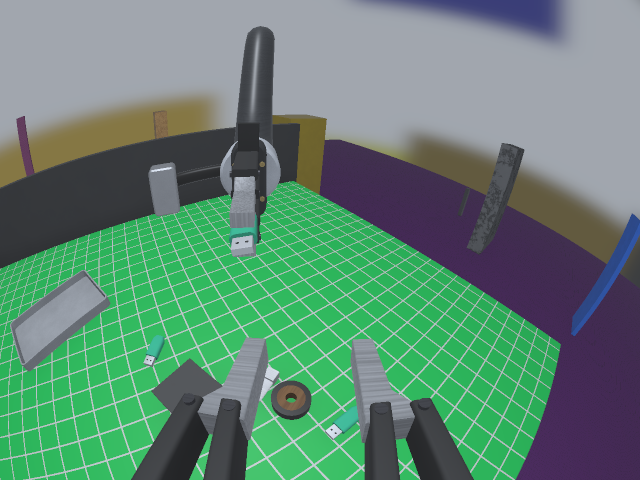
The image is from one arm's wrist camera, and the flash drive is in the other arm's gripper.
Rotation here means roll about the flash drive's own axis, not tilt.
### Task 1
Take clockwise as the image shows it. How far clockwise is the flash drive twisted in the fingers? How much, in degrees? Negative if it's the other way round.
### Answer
-8
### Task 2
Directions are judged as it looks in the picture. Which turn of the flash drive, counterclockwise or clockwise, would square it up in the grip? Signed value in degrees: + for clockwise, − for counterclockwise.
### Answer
+8
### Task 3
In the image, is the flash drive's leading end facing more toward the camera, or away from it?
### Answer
Toward
